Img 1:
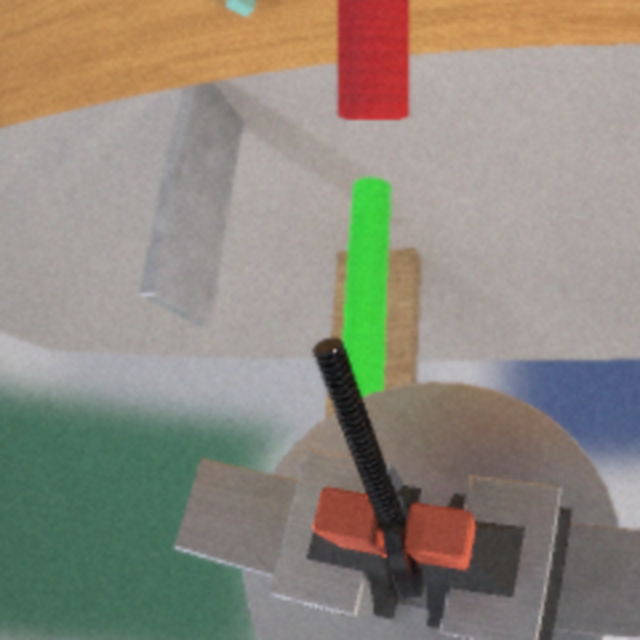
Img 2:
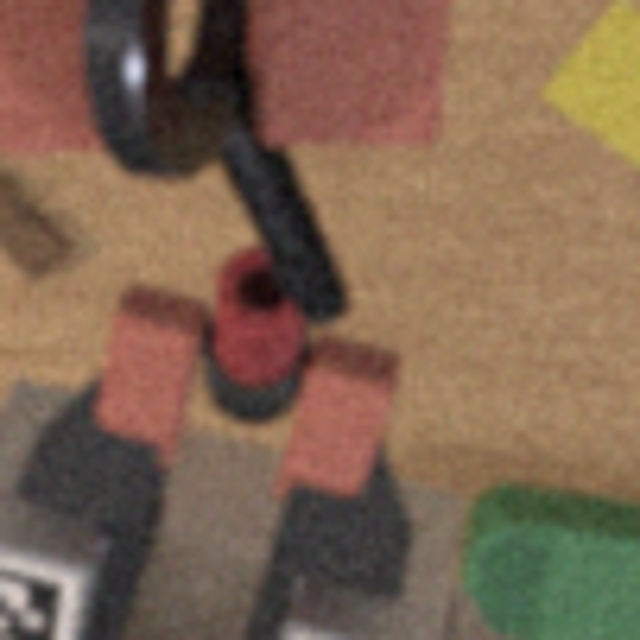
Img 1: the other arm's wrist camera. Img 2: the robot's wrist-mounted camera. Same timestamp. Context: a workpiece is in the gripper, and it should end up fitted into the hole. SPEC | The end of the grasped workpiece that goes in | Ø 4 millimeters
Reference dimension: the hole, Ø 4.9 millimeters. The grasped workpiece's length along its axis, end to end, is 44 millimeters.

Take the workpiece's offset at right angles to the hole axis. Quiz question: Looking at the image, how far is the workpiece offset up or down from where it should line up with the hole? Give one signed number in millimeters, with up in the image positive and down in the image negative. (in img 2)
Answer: -8 mm

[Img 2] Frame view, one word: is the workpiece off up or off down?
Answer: down

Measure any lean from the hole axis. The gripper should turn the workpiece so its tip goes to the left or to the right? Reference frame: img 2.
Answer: So the tip goes to the left.

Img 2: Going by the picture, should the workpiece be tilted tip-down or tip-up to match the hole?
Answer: tip-up

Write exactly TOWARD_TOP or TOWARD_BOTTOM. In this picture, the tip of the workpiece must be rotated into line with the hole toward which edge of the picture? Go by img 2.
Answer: TOWARD_TOP

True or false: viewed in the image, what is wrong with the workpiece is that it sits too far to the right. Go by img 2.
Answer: True

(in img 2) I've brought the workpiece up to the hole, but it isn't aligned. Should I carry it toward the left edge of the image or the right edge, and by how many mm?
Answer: The left edge, 3 mm

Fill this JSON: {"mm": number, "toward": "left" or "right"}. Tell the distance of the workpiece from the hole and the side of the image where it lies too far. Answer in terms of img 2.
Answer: {"mm": 3, "toward": "right"}
